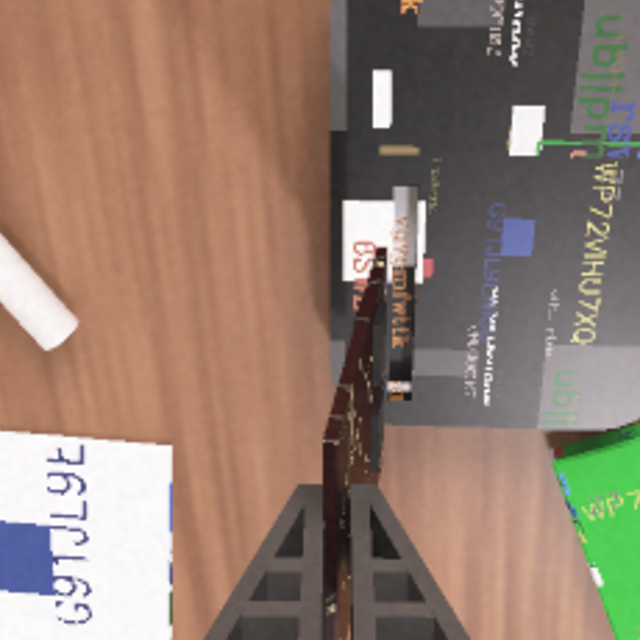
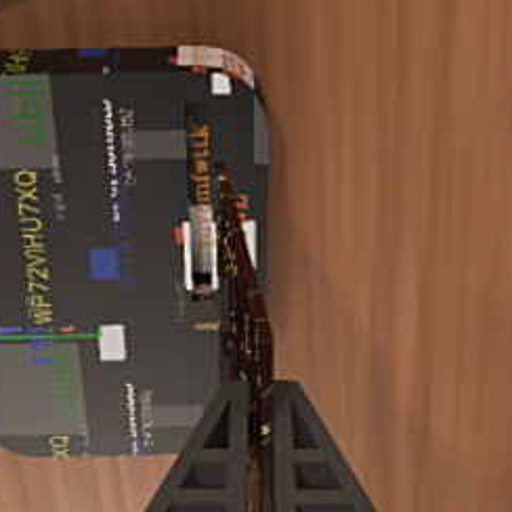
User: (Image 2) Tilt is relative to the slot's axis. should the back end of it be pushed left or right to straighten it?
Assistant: left
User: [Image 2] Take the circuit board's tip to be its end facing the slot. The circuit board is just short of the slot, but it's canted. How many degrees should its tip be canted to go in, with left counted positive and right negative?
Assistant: -6.0°
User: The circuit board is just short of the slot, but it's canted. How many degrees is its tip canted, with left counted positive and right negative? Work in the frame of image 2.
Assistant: +6.0°
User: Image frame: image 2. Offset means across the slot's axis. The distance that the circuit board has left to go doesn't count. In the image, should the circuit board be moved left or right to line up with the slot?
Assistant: Left
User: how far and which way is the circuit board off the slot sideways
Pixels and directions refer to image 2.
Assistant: 3.5 mm right
